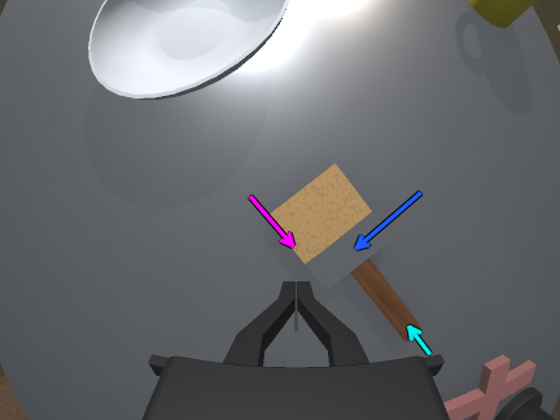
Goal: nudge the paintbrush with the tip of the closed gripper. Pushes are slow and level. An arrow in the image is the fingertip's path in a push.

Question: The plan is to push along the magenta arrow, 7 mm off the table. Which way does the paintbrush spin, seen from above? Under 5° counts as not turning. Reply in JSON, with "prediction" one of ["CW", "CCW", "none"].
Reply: {"prediction": "CCW"}
